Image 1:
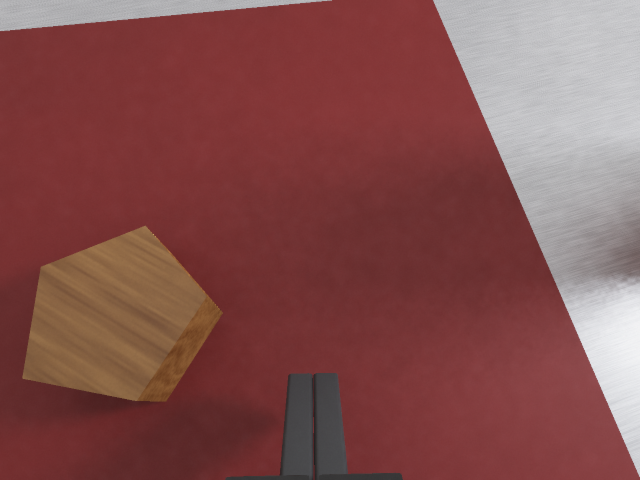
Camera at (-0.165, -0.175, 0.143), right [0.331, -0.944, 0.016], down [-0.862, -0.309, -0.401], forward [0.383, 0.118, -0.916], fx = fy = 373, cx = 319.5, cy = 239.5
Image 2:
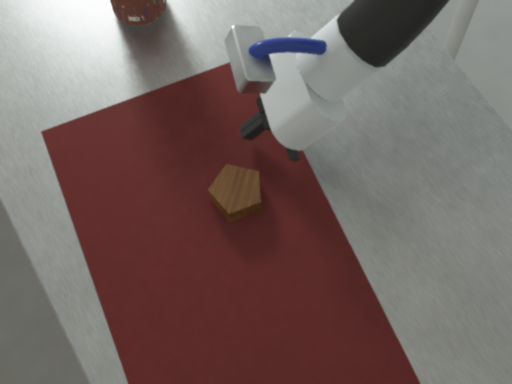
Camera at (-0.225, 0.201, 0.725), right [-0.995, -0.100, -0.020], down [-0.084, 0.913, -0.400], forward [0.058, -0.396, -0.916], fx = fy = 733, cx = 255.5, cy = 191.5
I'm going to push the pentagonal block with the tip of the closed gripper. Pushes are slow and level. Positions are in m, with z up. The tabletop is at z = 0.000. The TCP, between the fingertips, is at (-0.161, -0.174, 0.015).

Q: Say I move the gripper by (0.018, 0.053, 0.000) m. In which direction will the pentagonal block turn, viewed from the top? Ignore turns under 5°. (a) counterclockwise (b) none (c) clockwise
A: a
